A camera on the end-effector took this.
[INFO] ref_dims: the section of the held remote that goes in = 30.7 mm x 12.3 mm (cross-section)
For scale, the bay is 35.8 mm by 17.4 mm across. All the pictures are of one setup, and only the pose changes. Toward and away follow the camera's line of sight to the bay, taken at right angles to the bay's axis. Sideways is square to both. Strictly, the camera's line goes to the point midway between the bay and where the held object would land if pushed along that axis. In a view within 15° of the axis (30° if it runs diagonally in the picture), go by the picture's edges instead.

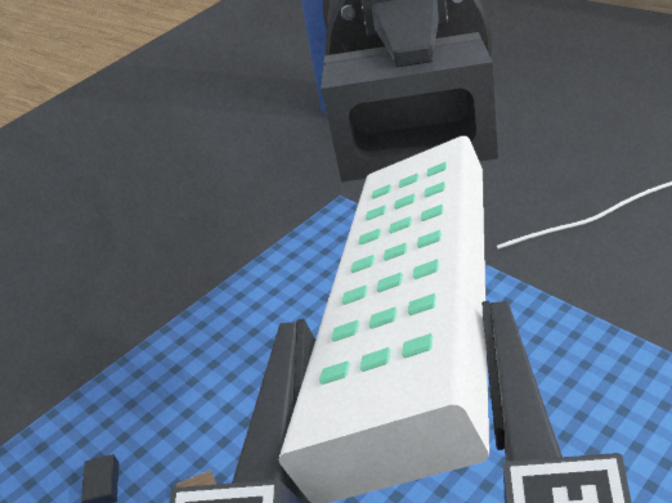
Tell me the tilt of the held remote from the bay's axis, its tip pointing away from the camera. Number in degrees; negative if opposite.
5

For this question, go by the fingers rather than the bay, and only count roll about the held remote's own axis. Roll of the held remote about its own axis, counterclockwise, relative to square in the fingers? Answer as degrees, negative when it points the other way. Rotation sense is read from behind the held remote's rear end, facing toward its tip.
17

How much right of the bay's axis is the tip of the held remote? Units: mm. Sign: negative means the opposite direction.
1
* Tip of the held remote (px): x=423, y=175
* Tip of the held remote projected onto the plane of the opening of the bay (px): x=419, y=149

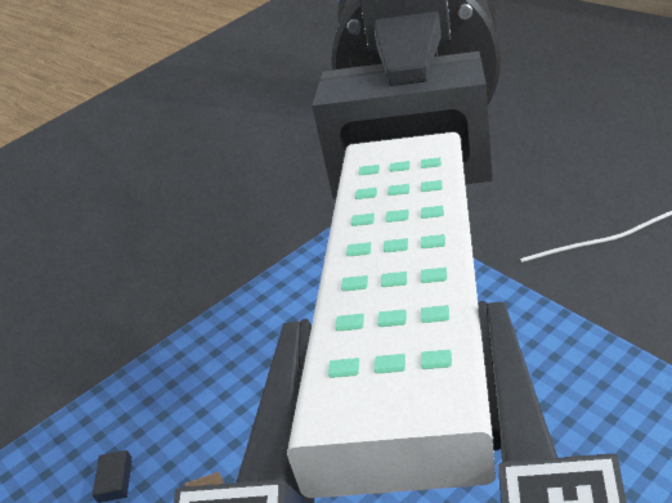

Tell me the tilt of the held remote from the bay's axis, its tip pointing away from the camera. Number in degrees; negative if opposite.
0

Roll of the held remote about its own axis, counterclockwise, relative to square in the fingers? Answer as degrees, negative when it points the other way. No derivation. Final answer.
0

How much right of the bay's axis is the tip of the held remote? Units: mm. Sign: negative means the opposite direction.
0
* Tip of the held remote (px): x=404, y=159
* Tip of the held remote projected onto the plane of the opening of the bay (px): x=405, y=144

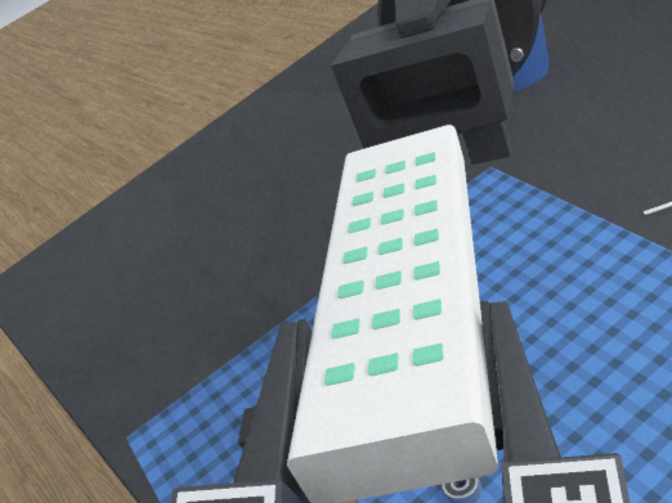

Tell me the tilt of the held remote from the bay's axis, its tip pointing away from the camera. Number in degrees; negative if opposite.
6

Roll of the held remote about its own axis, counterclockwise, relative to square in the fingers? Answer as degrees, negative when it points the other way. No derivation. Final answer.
10

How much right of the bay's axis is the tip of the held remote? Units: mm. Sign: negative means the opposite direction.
3
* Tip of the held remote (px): x=404, y=159
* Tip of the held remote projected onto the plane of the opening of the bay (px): x=424, y=109

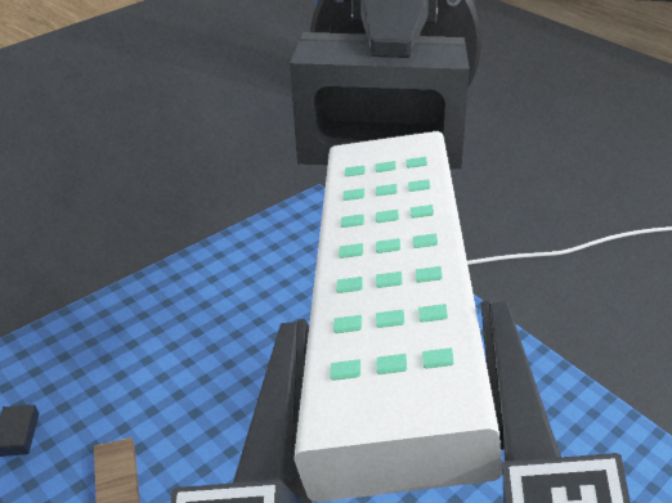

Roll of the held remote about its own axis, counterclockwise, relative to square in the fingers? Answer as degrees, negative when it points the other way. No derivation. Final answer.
0

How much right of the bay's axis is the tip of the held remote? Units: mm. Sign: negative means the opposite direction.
4
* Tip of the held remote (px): x=388, y=159
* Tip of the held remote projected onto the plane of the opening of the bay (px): x=389, y=143

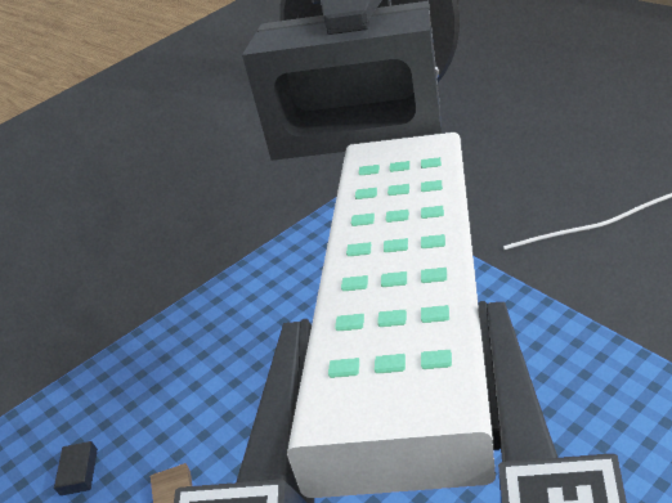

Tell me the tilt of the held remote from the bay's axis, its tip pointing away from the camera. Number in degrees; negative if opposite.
0

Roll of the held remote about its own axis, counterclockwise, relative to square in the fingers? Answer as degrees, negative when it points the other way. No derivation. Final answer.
0

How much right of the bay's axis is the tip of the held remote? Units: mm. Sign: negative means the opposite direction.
17
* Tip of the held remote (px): x=404, y=159
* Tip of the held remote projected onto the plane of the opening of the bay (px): x=404, y=155

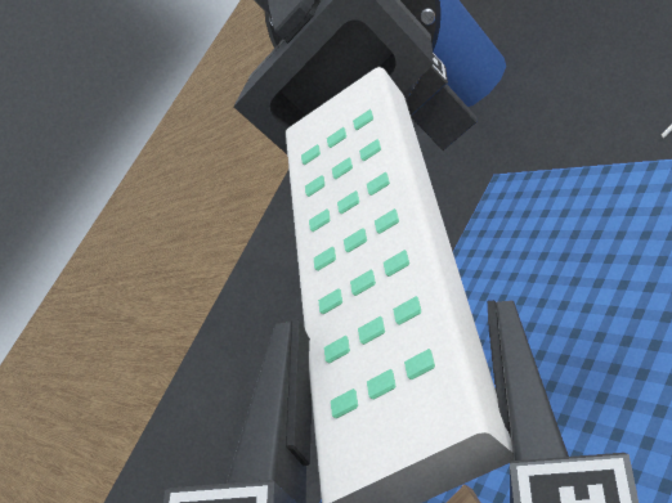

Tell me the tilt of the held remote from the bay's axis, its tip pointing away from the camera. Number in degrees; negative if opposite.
-9

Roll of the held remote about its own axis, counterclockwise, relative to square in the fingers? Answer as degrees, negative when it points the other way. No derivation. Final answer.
24

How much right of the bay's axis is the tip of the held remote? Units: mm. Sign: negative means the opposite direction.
5
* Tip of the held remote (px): x=344, y=116
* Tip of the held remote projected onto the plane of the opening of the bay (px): x=347, y=100

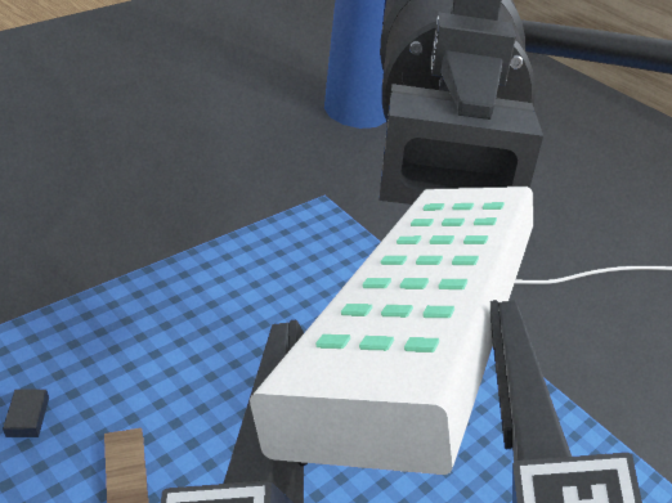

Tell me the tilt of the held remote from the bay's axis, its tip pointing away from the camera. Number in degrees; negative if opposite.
12

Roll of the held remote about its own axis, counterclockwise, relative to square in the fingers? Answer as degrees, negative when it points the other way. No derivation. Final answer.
-1

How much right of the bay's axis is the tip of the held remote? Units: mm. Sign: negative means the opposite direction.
4
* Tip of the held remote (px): x=476, y=209
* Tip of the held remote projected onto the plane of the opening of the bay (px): x=470, y=161

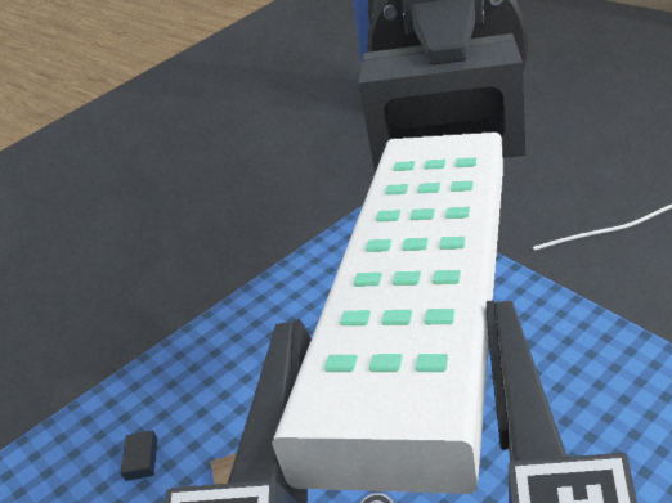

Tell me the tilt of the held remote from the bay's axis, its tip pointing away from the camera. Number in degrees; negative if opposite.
0

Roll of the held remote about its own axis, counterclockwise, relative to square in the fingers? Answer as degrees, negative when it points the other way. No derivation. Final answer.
0

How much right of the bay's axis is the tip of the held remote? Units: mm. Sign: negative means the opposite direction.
-1
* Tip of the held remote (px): x=444, y=157
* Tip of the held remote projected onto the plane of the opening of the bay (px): x=442, y=118
